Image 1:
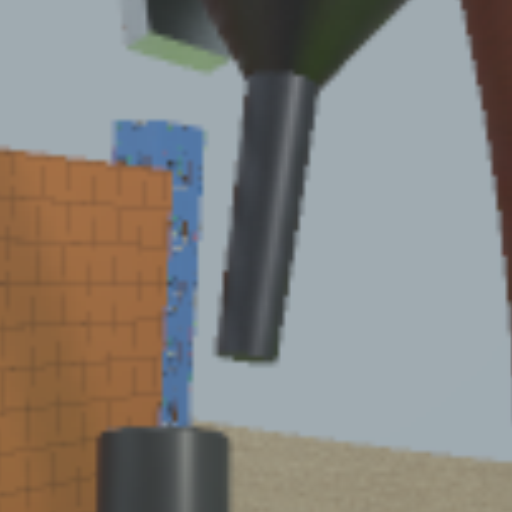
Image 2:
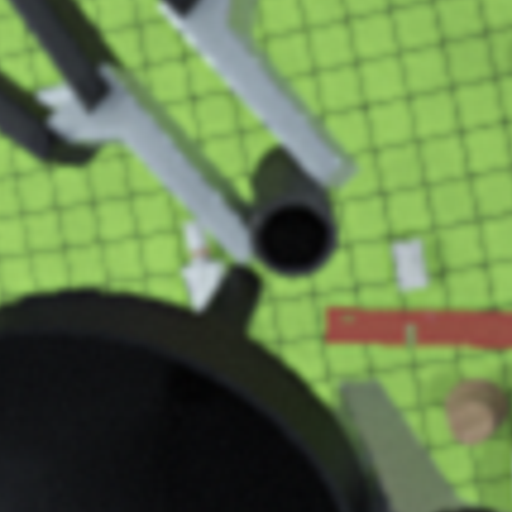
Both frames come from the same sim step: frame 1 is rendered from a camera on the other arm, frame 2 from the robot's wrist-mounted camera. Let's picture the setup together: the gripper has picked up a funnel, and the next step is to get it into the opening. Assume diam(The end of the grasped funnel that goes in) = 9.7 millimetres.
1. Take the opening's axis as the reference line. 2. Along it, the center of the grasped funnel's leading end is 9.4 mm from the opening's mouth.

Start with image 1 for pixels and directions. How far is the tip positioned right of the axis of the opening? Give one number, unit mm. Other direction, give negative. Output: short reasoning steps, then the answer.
Tip at x=245, y=358, opening at x=163, y=436
Gap along the axis ≈ 9.4 mm
Pushed straight in, it lands at x=246, y=432
Its miss has a component of 82.8 px right
Scale that way ≈ 8.22 px/mm
Offset = 82.8 / 8.22 = 10.1 mm
=> 10.1
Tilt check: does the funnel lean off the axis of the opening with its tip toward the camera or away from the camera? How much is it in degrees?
Away, 6°
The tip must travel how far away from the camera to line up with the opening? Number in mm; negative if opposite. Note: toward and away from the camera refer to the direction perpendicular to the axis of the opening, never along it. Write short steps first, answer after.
Image 1: tip at x=245, y=358, opening at x=163, y=436
Image 2: tip at x=243, y=284, opening at x=294, y=237
Let g be the gap along the axis, d the offset away from image 1's camera, and s the offset to the right in image 1
s ≈ 10.1 mm
In image 1 it looks 9.8 mm out along the axis: 0.99 g - 0.16 d + 0.01 s = 9.8
In image 2 it looks 7.4 mm out along the axis: 0.32 g + 0.71 d + 0.62 s = 7.4
Solving: g = 9.4 mm, d = -2.6 mm
=> 2.6
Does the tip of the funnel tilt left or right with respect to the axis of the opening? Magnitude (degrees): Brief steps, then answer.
Tip at x=245, y=358
30 mm back along its center line: x=276, y=131
If it were straight, that would be at x=243, y=137
The difference has a component of 32.1 px right
At about 7.65 px/mm, that's 32.1 / 7.65 = 4.2 mm
Its tail end leans asin(4.2 / 30) = 8° that way, so its tip points left
=> Left, 8°
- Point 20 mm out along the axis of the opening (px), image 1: x=165, y=283
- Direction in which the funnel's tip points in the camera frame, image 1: [-0.14, 0.93, -0.33]
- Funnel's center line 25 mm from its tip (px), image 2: x=211, y=346
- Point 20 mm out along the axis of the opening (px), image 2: x=297, y=277
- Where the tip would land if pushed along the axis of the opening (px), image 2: x=244, y=265
